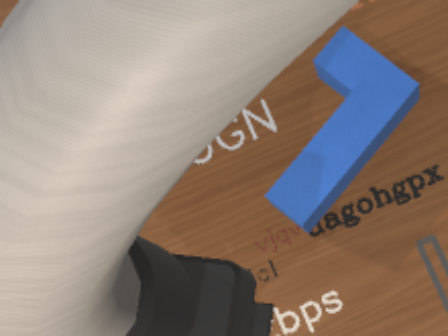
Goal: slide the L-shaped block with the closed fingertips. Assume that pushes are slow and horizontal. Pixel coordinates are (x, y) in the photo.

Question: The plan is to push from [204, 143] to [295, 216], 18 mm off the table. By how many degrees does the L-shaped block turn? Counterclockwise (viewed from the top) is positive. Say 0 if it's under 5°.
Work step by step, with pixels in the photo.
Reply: In the photo, it goes mostly right.
The center of mass is at [346, 128].
The push's line passes below the center of mass.
Pushing right, below the center of mass, turns it counterclockwise.
Answer: 24
